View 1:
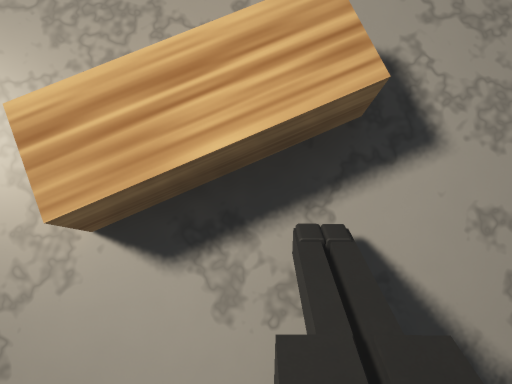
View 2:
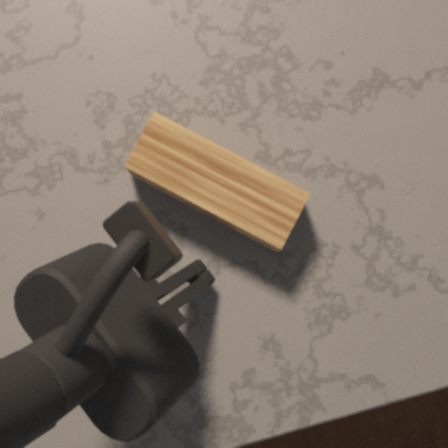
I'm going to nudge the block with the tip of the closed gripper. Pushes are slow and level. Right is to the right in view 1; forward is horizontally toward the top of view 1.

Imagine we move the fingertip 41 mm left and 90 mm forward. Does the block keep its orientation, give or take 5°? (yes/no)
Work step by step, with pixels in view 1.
The push goes from (319, 239) to (227, 51).
In view 1, it goes mostly up.
The center of mass is at (205, 110). Projected to the push's height, it's at (208, 120).
The push's line passes right of the center of mass.
Pushing up, right of the center of mass, turns it counterclockwise.
Answer: no
